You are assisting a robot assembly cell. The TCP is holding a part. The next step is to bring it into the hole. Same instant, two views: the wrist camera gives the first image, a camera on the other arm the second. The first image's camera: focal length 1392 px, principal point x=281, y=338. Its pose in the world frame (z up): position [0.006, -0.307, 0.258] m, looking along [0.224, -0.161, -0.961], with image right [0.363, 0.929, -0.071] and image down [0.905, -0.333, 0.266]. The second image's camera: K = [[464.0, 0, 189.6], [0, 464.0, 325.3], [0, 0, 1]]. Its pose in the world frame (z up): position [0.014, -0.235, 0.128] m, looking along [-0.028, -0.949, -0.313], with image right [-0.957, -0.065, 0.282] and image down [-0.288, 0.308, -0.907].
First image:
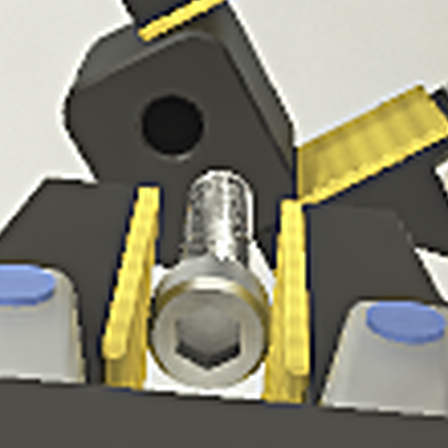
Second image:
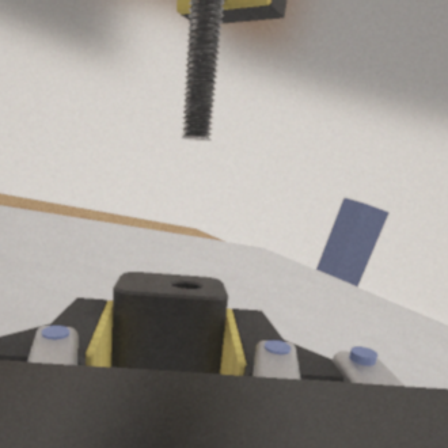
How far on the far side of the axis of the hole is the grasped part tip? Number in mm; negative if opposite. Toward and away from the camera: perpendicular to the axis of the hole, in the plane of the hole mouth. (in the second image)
-7.0

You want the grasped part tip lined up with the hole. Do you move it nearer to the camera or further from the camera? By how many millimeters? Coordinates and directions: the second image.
7.0 mm further

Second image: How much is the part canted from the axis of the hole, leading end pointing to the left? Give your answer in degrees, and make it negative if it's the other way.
0
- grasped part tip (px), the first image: x=221, y=201
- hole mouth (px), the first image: x=172, y=128
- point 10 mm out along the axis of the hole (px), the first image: x=165, y=157
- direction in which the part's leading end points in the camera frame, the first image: [-0.01, -0.45, 0.89]
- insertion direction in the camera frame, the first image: [-0.01, -0.45, 0.89]
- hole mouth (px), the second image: x=186, y=284
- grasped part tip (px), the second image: x=196, y=139
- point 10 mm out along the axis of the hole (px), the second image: x=190, y=239
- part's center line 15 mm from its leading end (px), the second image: x=203, y=49
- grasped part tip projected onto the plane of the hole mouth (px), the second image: x=184, y=292
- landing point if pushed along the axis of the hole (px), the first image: x=230, y=105

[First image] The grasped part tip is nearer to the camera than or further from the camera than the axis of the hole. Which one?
nearer

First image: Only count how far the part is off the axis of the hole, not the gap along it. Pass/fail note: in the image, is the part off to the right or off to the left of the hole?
Off to the right

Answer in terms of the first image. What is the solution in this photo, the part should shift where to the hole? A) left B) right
A
